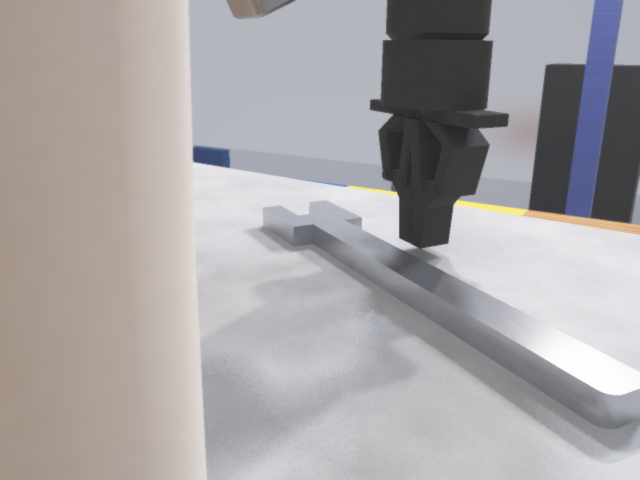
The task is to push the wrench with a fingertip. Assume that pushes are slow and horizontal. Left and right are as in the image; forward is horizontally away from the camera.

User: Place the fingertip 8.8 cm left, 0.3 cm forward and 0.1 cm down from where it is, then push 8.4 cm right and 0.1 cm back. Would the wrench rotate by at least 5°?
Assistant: Yes
